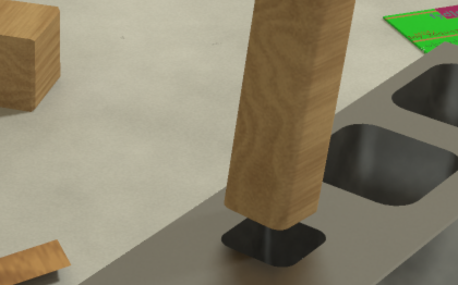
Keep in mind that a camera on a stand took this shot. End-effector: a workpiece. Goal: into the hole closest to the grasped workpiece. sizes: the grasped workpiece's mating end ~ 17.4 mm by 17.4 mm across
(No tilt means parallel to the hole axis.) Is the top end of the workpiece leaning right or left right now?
Right
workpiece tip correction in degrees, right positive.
5
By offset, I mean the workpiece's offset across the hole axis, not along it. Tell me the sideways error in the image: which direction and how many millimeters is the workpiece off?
Left, 1.2 mm
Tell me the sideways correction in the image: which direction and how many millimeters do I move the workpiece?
Right, 1.2 mm
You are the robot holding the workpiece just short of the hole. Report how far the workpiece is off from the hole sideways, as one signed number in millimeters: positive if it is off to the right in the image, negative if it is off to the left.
-1.2 mm
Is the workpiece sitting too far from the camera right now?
Yes
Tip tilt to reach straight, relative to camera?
3° away from the camera.
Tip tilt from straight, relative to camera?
3° toward the camera.
